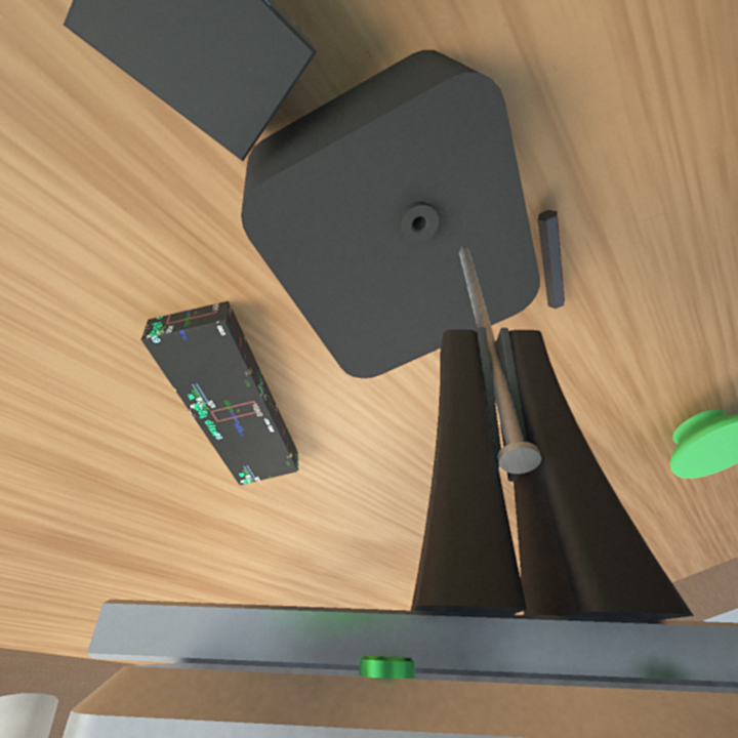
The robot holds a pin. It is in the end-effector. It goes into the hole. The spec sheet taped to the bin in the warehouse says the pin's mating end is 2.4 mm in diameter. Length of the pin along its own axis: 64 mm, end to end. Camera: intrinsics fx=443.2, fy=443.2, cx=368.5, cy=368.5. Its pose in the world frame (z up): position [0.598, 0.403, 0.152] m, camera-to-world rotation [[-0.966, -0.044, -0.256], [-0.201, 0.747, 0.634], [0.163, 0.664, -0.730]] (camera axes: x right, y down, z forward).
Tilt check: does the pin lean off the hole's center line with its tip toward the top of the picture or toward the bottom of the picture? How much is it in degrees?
2 degrees down
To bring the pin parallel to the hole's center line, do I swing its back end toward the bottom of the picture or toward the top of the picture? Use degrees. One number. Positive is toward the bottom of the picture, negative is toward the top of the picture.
2
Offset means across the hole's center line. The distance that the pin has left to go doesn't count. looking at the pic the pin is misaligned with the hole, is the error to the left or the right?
to the right
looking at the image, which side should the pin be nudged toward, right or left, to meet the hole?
left
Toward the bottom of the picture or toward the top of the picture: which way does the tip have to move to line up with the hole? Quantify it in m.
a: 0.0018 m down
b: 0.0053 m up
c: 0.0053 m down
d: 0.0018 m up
a
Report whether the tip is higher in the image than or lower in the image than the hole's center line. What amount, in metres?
0.0018 m higher
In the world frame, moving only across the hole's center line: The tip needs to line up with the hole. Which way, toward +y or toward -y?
+y
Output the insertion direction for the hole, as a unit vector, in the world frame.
[0.00, 0.00, -1.00]
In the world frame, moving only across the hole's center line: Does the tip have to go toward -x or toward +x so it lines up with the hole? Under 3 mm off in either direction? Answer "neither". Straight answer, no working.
+x
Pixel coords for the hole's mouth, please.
(419, 224)
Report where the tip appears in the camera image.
(462, 245)
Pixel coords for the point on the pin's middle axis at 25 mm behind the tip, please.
(477, 301)
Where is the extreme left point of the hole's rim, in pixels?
(412, 224)
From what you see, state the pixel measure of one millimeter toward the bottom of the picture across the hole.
3.6
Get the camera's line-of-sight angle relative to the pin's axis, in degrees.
26
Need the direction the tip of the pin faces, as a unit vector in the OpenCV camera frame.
[0.05, -0.65, 0.76]
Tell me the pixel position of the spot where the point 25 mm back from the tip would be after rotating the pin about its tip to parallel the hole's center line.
(502, 303)
